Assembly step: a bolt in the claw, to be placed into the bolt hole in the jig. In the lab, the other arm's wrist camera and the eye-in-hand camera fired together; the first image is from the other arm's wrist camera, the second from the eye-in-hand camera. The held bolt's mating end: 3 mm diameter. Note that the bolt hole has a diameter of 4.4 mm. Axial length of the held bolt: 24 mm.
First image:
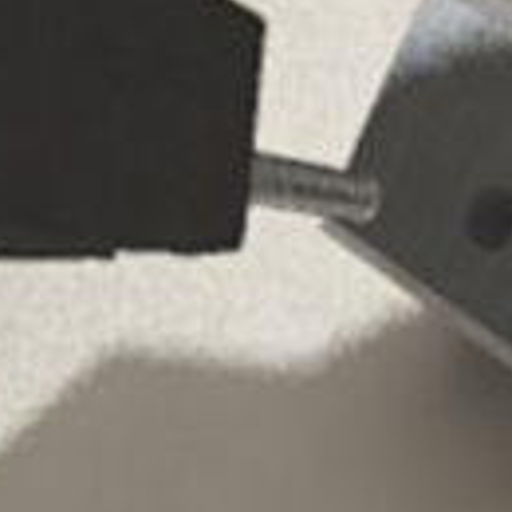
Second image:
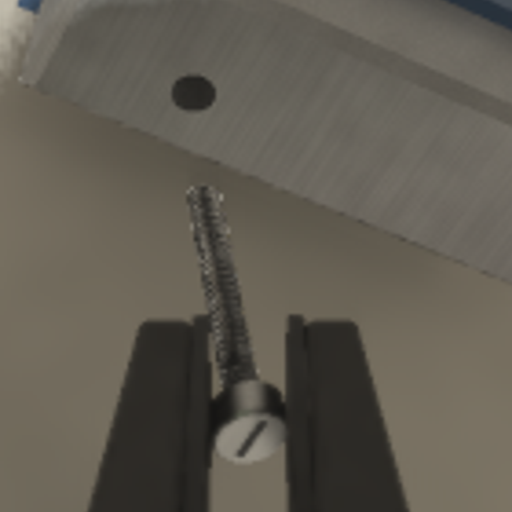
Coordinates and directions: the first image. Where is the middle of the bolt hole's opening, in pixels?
(491, 216)

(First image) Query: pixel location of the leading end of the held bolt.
(360, 198)

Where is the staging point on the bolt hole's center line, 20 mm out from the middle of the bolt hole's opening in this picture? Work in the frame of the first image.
(260, 157)

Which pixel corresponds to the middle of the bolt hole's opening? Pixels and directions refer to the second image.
(193, 93)

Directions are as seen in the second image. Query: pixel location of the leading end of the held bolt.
(203, 195)

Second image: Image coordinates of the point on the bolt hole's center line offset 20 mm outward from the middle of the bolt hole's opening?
(183, 240)

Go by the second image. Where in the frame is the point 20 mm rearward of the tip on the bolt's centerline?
(242, 393)

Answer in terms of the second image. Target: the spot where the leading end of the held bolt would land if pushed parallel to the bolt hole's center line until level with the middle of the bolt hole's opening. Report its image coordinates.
(207, 103)

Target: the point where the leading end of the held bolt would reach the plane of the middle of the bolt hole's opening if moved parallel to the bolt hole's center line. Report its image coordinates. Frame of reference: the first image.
(506, 234)

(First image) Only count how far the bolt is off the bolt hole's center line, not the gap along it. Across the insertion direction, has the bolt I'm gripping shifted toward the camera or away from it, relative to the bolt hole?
It has shifted toward the camera.

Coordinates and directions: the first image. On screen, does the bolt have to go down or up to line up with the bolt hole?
Up

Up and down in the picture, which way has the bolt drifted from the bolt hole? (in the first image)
Down

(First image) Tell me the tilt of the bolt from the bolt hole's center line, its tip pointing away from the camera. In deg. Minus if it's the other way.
10.9

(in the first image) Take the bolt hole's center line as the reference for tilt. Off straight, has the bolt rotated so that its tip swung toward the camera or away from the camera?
Away from the camera

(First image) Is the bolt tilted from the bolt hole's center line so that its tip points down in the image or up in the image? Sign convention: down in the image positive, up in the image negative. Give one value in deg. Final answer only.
-1.7
